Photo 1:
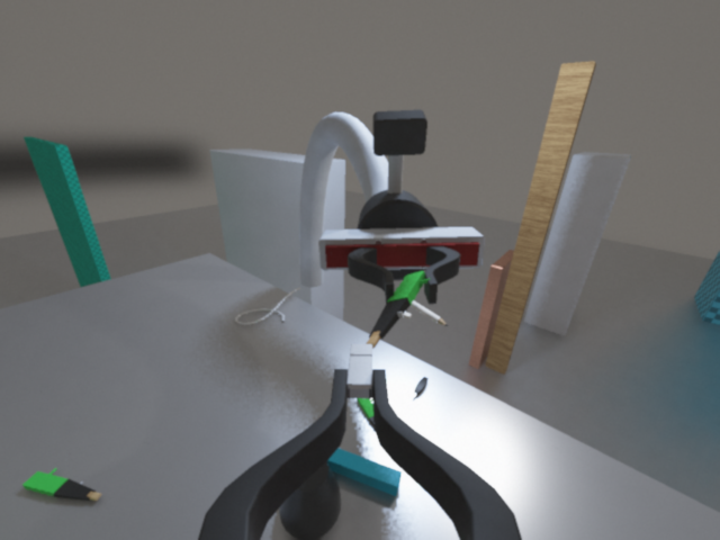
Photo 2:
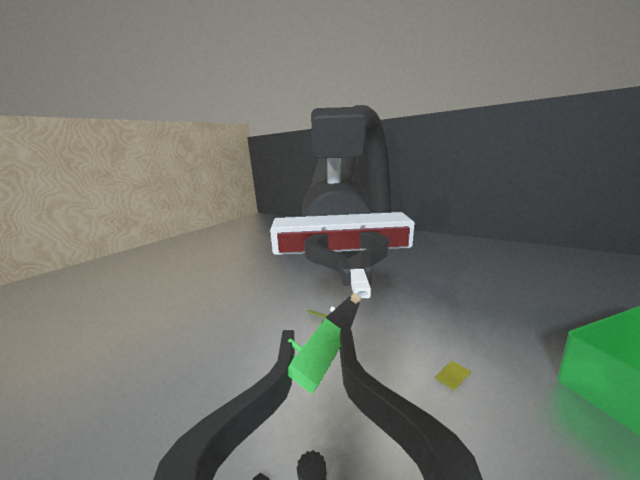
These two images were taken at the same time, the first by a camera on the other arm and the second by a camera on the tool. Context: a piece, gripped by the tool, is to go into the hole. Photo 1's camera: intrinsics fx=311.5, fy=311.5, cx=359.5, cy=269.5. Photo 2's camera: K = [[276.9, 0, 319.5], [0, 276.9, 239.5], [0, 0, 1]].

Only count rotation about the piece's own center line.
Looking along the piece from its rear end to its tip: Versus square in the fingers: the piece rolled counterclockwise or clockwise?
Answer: Clockwise
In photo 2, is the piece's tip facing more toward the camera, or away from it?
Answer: Away
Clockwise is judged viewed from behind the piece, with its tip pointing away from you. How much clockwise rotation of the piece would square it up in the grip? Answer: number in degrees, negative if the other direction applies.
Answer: -26.7
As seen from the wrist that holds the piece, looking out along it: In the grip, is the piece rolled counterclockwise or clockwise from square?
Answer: Clockwise
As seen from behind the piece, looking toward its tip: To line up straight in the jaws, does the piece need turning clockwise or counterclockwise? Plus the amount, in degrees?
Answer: Counterclockwise, 26.7°
